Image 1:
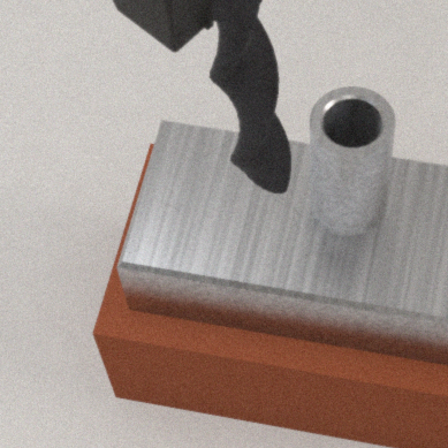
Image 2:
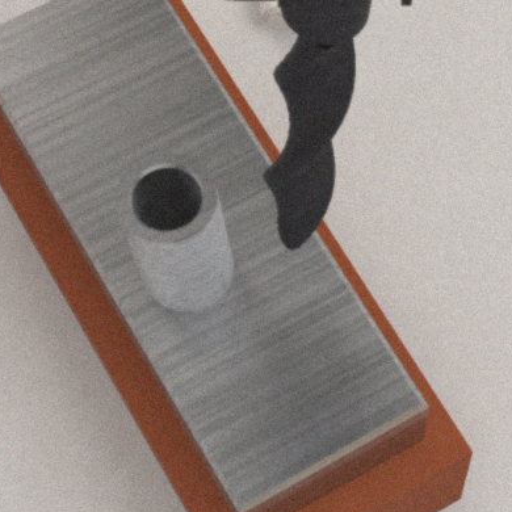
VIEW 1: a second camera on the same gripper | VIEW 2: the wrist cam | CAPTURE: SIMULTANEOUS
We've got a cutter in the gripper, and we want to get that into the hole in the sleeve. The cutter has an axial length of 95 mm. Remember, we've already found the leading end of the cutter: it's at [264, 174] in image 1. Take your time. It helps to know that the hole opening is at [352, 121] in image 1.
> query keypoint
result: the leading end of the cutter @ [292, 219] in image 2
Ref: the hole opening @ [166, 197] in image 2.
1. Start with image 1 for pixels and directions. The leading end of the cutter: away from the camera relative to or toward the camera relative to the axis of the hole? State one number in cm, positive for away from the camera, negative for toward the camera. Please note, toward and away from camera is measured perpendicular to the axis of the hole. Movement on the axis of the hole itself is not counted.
-1.17

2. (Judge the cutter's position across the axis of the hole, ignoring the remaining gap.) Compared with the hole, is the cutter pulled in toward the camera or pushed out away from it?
Pulled in
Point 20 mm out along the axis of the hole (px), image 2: [147, 131]

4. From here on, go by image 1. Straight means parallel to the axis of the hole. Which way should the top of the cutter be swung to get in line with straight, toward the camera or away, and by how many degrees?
Away from the camera, 6°

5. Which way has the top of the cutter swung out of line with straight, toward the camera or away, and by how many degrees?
Toward the camera, 6°
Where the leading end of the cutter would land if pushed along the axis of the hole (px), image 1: [264, 176]

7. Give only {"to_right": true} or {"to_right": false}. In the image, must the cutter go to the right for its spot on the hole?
{"to_right": true}

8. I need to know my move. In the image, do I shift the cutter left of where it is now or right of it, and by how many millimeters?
Right of it, 15.6 mm
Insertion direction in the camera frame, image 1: [0.01, 0.44, 0.90]
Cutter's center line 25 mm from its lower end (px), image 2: [305, 133]
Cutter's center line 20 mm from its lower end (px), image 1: [252, 116]
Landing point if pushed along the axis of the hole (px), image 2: [292, 221]
